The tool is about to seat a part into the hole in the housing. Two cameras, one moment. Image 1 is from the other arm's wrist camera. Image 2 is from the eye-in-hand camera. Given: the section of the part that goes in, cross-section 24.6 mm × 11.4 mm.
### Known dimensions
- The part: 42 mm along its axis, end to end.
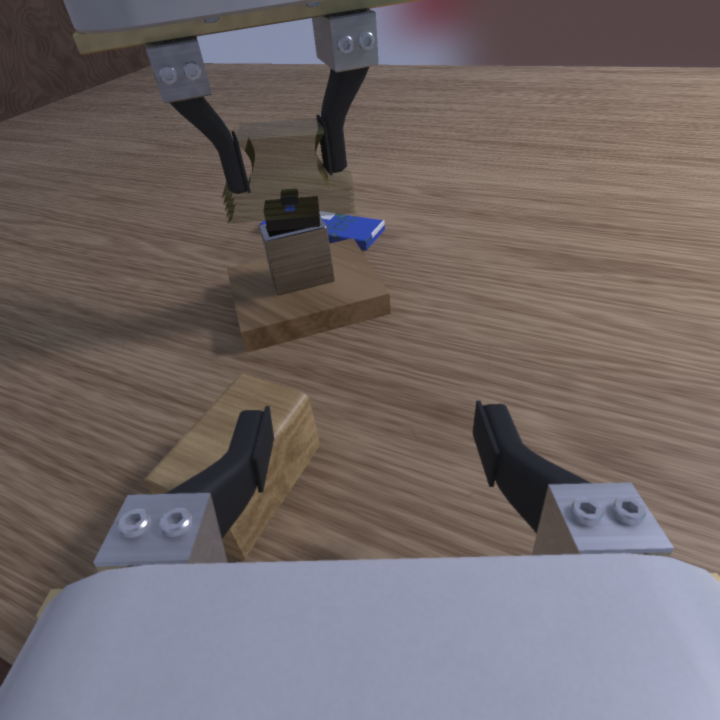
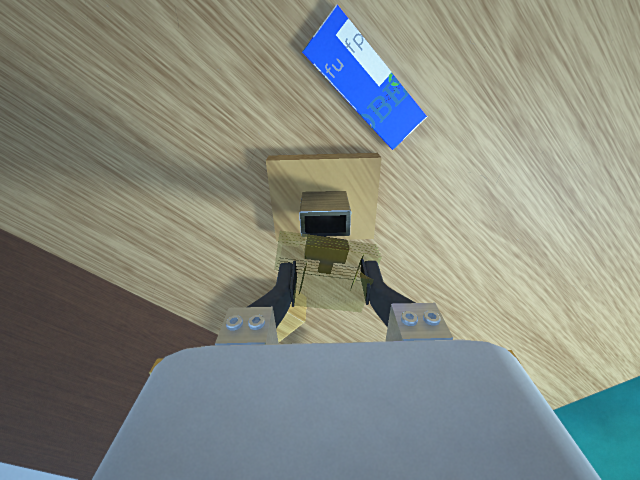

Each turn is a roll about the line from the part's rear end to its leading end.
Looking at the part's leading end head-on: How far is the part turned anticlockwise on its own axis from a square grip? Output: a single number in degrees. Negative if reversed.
13
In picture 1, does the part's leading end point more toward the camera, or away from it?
Away
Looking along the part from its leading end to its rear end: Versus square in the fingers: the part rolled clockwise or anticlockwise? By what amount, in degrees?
Anticlockwise, 13 degrees
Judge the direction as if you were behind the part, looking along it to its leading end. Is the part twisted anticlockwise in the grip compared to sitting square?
No
